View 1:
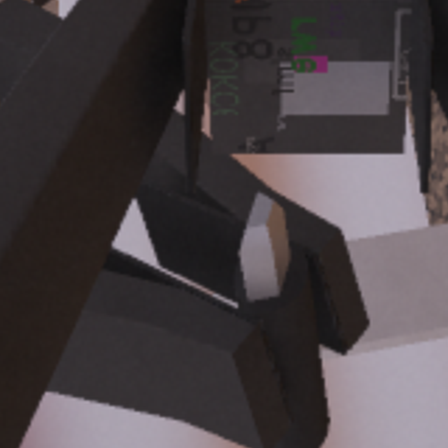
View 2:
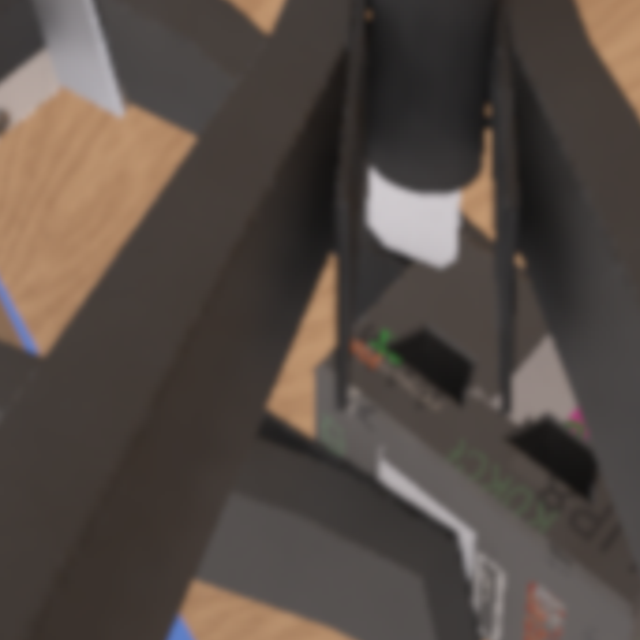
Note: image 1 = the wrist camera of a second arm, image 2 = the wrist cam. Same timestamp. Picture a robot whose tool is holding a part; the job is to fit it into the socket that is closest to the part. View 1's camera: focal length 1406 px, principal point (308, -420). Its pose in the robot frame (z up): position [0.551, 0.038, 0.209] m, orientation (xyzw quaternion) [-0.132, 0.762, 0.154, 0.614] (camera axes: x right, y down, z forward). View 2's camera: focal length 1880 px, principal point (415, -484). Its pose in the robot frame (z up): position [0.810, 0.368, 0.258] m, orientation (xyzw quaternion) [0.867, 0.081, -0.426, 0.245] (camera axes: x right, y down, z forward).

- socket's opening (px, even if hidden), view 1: (286, 93)
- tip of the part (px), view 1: (260, 211)
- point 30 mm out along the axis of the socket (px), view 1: (287, 236)
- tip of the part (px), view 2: (419, 247)
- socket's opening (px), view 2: (436, 358)
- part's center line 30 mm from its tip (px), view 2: (431, 29)
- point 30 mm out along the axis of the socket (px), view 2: (443, 188)
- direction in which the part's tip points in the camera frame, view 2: [-0.04, 0.89, 0.45]
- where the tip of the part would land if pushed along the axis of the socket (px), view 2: (415, 382)
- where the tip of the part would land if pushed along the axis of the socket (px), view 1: (258, 93)

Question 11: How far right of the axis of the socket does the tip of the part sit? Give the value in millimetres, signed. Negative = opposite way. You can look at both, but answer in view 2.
-2

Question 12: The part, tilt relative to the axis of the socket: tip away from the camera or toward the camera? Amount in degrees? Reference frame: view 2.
toward, 6°

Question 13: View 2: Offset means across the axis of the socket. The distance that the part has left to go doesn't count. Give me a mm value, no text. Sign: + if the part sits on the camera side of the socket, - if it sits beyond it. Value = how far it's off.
3

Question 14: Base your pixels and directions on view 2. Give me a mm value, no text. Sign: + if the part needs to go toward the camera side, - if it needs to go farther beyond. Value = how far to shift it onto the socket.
-3

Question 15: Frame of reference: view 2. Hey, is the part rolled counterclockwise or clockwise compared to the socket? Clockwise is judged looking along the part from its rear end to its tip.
counterclockwise

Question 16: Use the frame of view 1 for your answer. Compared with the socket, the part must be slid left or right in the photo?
Right

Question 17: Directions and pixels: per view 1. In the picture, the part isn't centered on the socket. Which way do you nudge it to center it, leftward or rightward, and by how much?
Rightward, 4 mm
